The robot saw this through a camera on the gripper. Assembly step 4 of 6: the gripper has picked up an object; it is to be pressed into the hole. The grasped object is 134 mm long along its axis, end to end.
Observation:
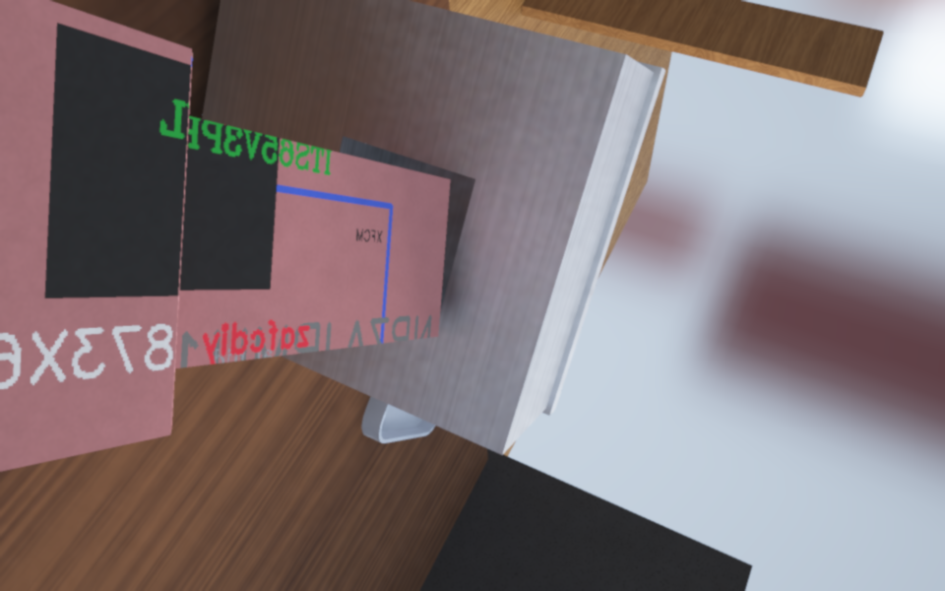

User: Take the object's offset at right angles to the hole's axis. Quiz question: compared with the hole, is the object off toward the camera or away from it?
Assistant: Away from it
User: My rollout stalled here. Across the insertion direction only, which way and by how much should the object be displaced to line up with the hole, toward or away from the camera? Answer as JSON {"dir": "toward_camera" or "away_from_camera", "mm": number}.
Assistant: {"dir": "toward_camera", "mm": 1.0}
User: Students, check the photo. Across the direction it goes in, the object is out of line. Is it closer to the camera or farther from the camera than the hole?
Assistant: Farther
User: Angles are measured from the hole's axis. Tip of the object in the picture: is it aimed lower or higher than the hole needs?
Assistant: lower
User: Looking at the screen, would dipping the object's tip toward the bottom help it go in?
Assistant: No
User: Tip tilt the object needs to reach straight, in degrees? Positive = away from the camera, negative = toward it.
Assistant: +5°
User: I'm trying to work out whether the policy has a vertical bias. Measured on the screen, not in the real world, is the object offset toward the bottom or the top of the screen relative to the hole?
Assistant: Bottom
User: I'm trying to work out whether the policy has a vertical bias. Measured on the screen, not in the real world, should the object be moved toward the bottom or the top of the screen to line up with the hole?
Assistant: Top
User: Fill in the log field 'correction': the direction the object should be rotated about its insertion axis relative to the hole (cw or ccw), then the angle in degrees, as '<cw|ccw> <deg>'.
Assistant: cw 15
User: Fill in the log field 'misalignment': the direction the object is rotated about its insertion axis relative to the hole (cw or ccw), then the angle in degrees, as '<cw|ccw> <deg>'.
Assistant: ccw 15
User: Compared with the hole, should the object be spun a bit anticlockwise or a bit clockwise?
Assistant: clockwise
